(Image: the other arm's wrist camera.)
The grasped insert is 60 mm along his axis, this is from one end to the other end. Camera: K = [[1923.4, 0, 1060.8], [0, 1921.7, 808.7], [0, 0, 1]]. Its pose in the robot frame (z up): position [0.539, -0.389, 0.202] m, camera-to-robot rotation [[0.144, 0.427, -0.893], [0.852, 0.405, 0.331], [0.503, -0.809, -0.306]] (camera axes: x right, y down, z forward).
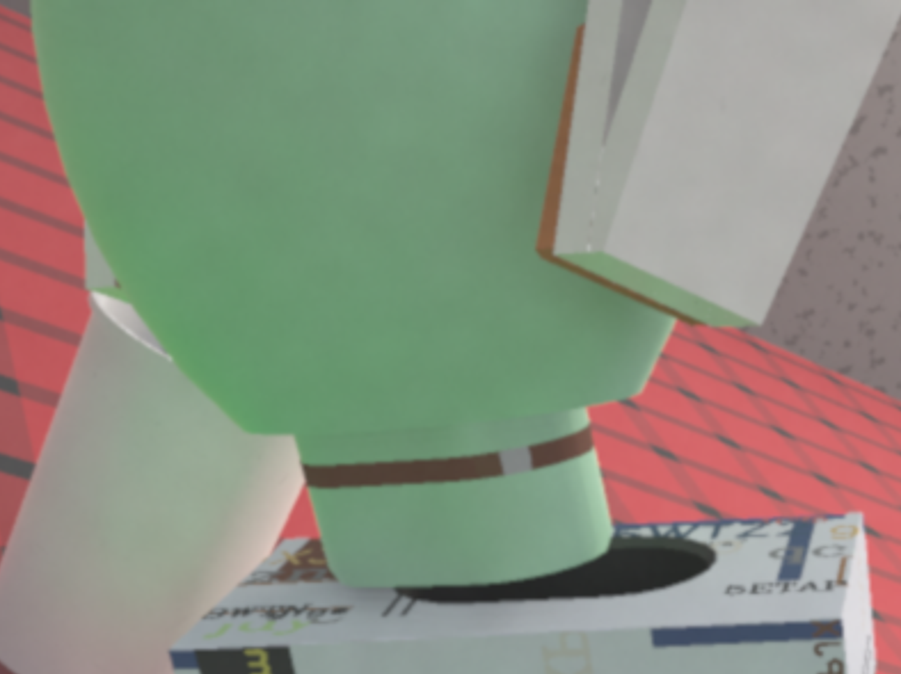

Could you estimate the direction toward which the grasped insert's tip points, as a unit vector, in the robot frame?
[0.09, 0.60, -0.80]
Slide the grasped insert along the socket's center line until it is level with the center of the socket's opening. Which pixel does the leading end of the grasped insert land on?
(476, 580)
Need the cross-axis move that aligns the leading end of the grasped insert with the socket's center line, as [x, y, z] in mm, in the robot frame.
[-1.5, 5.3, 3.4]
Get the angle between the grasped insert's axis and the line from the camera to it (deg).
79
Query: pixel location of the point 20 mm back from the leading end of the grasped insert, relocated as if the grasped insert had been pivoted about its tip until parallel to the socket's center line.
(429, 316)
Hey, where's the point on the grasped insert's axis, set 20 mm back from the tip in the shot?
(413, 314)
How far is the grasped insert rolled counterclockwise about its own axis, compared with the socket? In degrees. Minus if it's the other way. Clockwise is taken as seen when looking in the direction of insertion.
-22
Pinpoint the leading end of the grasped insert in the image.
(473, 562)
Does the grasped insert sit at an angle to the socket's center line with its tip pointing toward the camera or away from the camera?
toward
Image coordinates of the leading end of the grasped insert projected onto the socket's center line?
(553, 550)
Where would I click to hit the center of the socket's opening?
(556, 568)
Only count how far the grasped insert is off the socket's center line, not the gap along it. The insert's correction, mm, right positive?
6.4 mm
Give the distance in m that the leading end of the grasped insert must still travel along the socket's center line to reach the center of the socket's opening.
0.0015 m
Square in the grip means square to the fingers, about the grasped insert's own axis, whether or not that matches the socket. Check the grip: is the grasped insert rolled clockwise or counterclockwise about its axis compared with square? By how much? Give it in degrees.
16° counterclockwise
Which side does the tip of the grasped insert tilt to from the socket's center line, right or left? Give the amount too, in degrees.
4° right
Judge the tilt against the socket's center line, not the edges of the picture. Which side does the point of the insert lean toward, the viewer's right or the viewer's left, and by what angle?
The viewer's right, 4°
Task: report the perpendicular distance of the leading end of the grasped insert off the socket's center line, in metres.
0.0065
